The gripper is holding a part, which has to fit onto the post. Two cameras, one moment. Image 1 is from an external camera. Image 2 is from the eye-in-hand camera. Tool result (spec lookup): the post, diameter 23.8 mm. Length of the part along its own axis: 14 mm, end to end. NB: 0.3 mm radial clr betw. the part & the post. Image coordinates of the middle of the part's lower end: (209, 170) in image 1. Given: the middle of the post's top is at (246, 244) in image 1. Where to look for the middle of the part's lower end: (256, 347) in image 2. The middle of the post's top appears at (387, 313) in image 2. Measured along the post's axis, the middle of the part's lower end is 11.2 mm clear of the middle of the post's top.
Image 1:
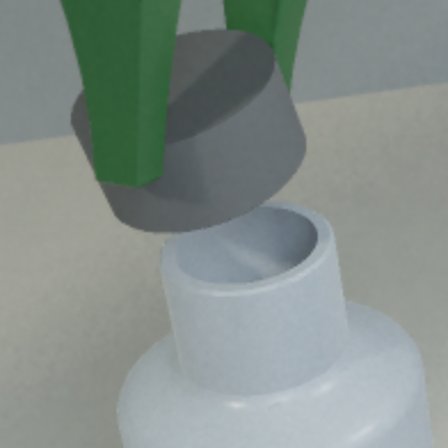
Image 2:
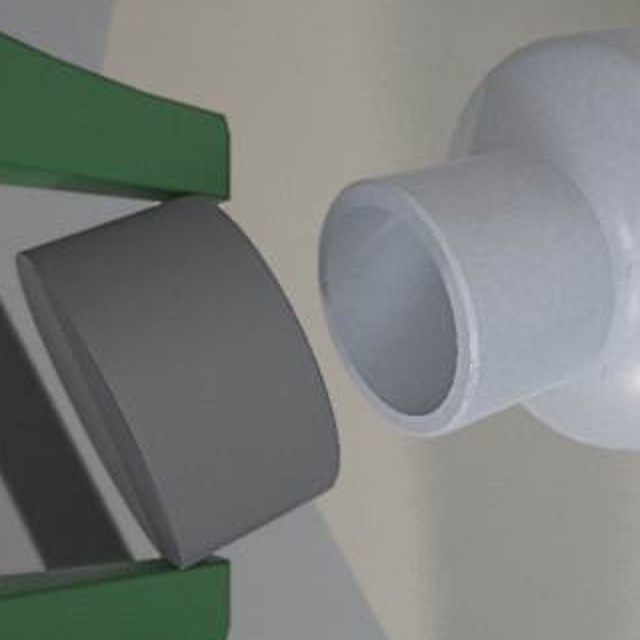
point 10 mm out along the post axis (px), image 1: (235, 182)
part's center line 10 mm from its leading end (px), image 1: (183, 110)
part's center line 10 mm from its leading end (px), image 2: (143, 397)
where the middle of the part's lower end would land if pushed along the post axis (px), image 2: (365, 314)
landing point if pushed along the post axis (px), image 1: (222, 240)
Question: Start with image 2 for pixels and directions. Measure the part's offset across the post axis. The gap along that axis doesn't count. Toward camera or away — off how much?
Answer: 4 mm away from the camera.
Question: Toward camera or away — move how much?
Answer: 4 mm toward the camera.
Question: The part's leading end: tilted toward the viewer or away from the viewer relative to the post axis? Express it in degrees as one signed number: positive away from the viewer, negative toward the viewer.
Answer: -9
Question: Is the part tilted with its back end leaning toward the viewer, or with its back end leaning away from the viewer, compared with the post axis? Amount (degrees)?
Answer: away, 9°
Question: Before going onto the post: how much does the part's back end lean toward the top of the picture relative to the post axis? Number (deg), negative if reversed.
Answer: -6
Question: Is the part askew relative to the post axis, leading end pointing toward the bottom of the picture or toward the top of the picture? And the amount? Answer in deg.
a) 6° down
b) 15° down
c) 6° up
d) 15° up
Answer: c
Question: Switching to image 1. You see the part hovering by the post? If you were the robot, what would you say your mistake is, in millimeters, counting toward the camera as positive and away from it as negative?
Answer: -2 mm
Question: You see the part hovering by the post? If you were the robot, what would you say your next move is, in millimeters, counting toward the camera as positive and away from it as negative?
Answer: +2 mm
